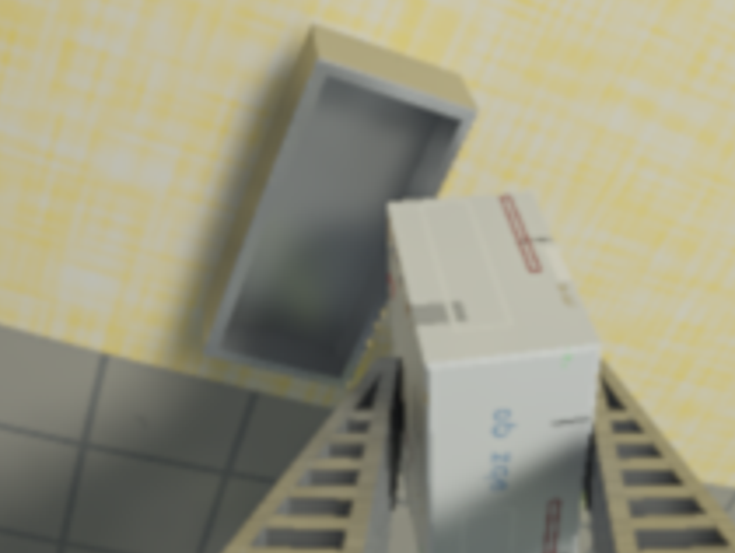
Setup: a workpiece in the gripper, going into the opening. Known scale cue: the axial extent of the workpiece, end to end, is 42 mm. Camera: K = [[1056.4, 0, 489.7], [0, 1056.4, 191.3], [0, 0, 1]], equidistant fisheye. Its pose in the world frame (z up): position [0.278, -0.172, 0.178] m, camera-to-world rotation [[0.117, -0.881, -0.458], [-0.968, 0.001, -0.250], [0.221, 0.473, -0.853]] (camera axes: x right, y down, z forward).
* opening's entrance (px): [333, 240]
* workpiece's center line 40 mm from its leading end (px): [505, 492]
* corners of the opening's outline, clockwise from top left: [326, 74], [462, 119], [341, 379], [217, 349]
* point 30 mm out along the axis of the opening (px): [352, 340]
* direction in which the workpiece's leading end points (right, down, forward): [-0.20, -0.51, 0.84]
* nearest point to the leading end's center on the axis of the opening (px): [339, 270]
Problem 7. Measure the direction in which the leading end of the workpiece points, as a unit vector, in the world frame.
[0.04, -0.02, -1.00]
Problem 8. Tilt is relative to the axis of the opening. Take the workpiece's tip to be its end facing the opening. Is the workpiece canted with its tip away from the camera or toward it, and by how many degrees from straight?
Tip toward the camera, 2°
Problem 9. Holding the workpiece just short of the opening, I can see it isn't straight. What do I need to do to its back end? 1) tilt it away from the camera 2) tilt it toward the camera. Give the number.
2
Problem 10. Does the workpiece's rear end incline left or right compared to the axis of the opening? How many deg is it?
left, 2°
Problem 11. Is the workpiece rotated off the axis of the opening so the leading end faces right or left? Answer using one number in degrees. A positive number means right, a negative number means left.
2
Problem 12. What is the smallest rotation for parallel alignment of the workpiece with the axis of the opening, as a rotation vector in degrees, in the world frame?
[1, 2, 0]
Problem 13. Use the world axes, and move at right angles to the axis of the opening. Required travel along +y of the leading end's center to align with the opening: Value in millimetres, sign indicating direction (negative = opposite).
22.1
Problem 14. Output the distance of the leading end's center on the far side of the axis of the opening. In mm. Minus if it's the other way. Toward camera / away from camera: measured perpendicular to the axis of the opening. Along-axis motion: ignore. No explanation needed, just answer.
19.1
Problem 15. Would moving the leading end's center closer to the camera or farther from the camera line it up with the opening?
closer
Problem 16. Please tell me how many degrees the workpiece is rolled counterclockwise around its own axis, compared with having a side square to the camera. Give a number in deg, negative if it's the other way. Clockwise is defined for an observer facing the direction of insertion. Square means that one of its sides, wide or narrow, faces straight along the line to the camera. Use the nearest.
-13
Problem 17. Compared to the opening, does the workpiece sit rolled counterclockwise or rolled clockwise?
counterclockwise
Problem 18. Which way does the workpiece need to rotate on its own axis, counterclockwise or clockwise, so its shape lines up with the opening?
clockwise
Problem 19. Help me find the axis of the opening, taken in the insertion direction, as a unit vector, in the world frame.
[0.00, 0.00, -1.00]
